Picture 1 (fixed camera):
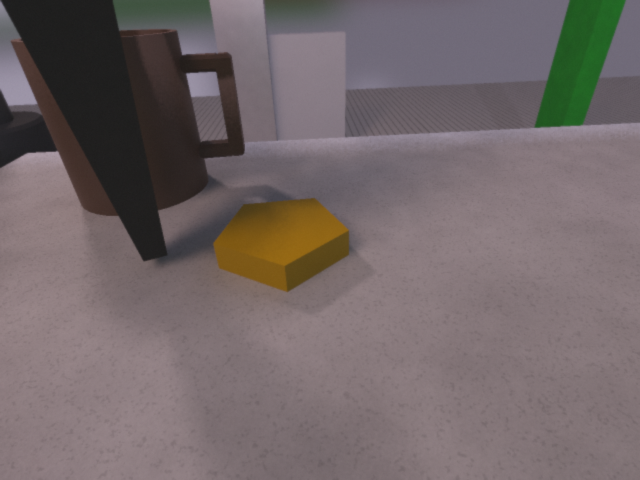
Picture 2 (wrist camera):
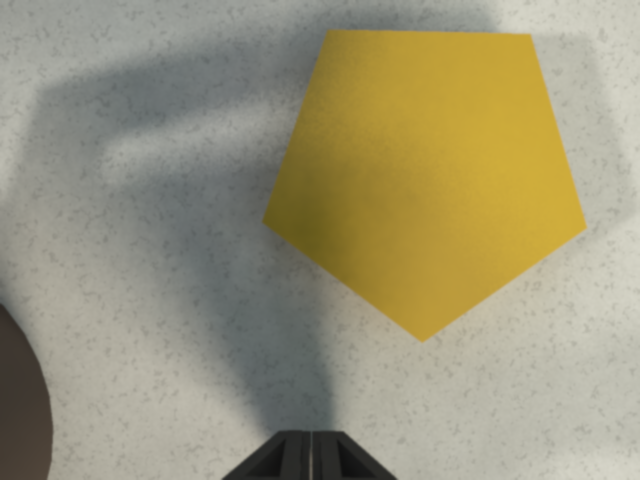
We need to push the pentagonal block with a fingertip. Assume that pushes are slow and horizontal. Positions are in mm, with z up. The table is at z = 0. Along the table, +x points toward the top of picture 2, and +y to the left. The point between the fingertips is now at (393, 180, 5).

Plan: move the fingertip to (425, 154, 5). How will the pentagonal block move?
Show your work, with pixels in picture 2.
The push goes from (311, 456) to (442, 297).
In picture 2, it goes mostly up.
The center of mass is at (419, 175).
The push's line passes right of the center of mass.
Pushing up, right of the center of mass, turns it counterclockwise.
Answer: It slides, and turns counterclockwise by about 20° (seen from above).

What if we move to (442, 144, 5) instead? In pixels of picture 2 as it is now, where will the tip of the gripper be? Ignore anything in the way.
(493, 213)
